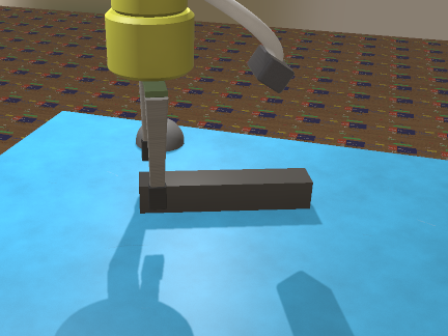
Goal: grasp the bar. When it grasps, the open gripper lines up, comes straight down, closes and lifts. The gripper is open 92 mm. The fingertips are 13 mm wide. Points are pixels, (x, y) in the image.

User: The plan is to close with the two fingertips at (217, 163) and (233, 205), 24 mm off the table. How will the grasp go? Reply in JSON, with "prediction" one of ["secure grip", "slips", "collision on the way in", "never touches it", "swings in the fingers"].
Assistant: {"prediction": "secure grip"}
